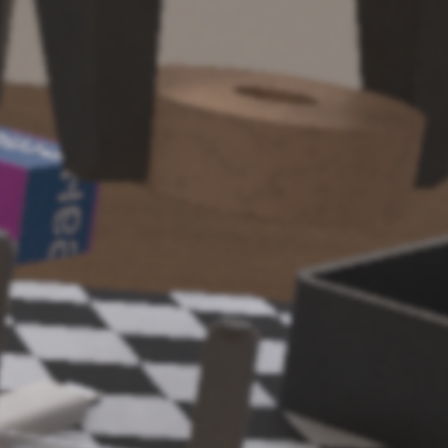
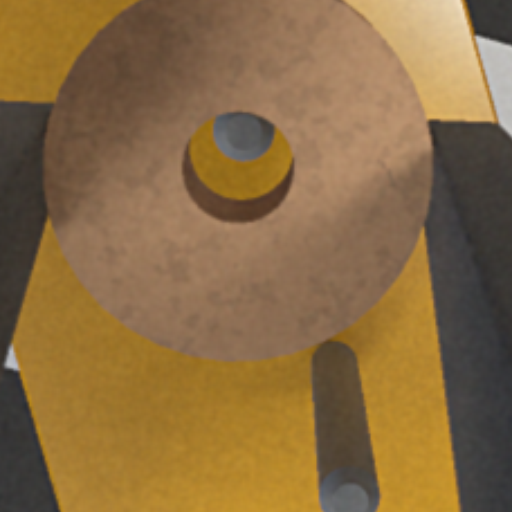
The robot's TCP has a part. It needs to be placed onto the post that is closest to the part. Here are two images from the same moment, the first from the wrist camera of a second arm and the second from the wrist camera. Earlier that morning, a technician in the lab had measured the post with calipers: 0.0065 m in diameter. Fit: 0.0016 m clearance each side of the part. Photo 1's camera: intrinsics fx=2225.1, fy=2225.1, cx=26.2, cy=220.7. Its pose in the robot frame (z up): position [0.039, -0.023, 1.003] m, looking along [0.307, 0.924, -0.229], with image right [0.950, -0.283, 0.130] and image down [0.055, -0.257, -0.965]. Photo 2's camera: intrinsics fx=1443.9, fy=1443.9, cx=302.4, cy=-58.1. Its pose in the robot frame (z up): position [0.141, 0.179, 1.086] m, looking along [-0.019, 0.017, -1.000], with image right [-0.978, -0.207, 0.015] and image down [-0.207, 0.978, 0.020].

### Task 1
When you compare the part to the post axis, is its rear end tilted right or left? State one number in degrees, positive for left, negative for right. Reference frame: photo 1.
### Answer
0
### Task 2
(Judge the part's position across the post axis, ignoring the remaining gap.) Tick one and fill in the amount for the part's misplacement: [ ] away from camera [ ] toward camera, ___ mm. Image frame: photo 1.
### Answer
Toward camera, 1 mm
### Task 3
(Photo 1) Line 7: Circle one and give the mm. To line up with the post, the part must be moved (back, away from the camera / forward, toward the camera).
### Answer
Back, away from the camera, 1 mm
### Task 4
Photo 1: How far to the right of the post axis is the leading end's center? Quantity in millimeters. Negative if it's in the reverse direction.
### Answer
0
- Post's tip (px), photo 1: (235, 322)
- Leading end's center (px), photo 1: (260, 187)
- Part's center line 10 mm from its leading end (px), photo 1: (274, 100)
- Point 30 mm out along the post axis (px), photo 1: (276, 64)
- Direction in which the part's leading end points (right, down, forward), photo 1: [-0.13, 0.96, 0.23]
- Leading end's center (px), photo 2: (241, 147)
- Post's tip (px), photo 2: (243, 132)
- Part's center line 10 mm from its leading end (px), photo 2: (238, 166)
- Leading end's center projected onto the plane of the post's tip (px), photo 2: (245, 122)
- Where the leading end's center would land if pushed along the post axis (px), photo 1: (238, 325)
